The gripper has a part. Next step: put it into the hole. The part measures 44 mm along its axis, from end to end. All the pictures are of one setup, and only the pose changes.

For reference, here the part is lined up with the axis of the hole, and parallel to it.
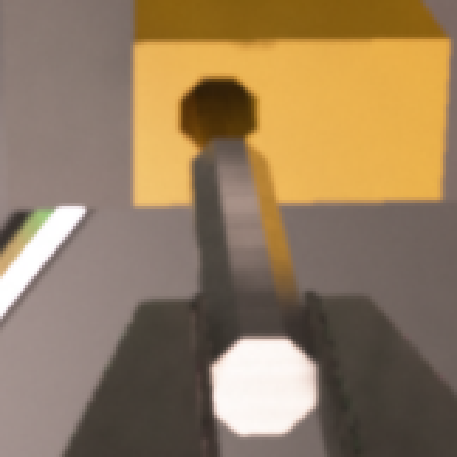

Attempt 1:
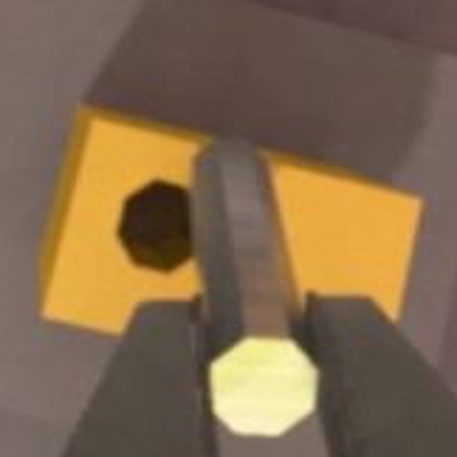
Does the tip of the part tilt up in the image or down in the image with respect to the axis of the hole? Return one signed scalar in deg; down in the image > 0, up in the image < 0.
-21
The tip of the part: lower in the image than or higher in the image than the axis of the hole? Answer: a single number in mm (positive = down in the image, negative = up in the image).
-6.8

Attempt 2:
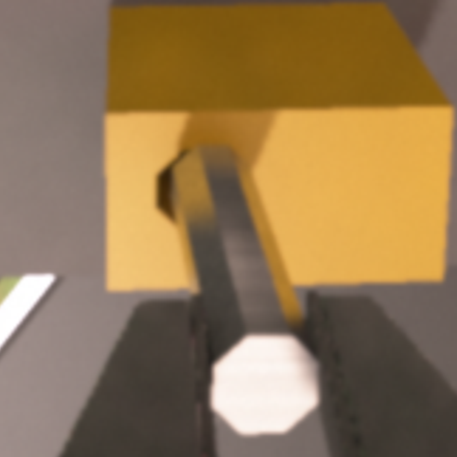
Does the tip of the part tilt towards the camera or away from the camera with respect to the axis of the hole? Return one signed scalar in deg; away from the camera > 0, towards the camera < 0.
1
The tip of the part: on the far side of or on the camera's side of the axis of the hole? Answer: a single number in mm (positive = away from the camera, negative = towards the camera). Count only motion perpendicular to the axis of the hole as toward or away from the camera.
-2.4

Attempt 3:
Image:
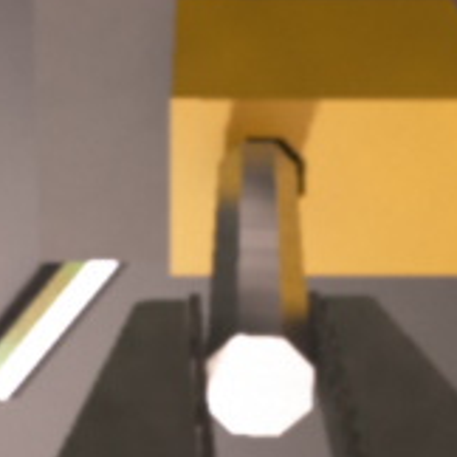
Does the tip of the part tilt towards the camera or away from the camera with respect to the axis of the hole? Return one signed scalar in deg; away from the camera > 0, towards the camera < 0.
1
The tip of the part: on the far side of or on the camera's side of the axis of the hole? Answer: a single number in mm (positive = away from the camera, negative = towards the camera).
-1.8

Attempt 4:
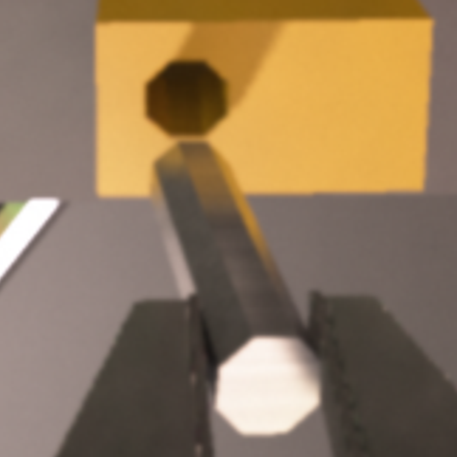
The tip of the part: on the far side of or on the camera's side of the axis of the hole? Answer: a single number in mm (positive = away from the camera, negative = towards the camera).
6.4

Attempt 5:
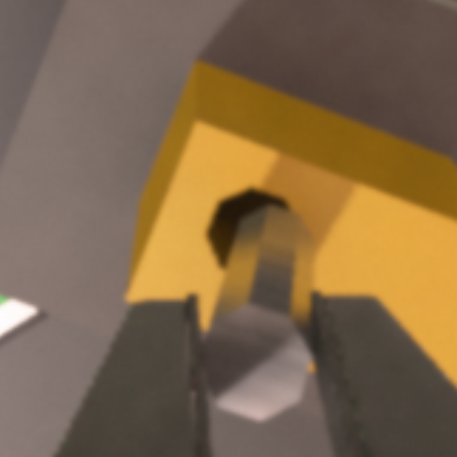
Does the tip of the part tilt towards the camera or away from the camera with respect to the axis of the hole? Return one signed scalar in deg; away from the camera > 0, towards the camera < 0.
6
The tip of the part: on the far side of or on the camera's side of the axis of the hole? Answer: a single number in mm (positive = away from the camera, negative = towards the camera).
1.9

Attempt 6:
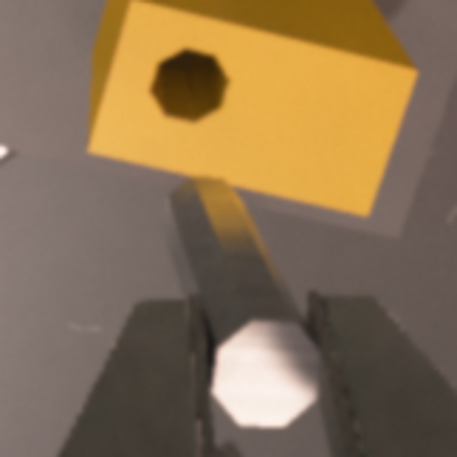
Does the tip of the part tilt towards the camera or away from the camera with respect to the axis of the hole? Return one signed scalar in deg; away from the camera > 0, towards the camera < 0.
8
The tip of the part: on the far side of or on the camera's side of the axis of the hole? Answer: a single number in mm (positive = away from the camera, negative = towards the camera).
6.0

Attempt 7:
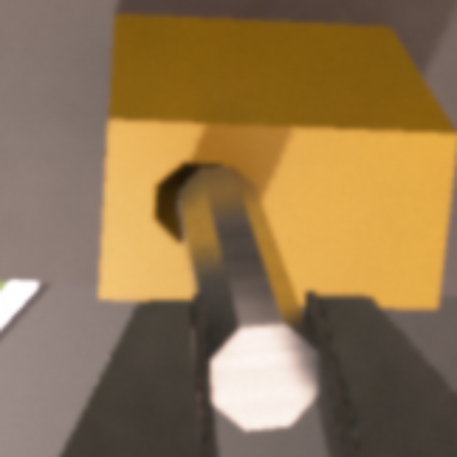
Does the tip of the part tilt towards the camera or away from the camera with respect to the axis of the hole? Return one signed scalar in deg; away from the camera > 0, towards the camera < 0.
5
